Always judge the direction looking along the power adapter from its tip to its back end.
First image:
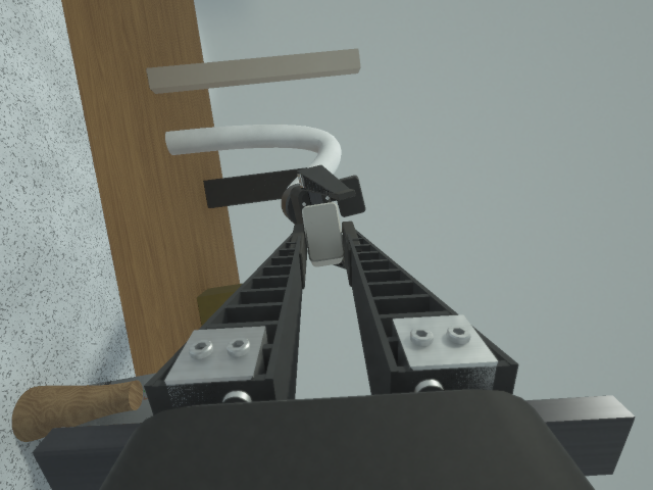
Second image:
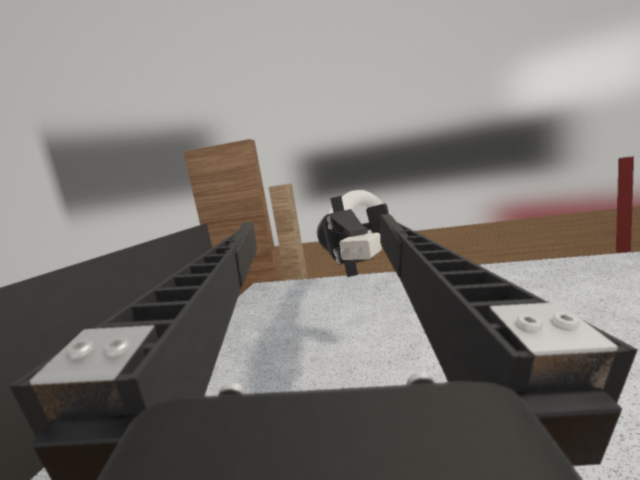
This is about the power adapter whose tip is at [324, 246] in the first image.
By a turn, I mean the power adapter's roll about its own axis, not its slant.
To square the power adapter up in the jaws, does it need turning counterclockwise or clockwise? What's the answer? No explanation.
Counterclockwise
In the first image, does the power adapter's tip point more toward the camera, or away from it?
Away
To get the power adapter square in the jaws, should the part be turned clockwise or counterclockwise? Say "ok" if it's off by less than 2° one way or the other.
Counterclockwise
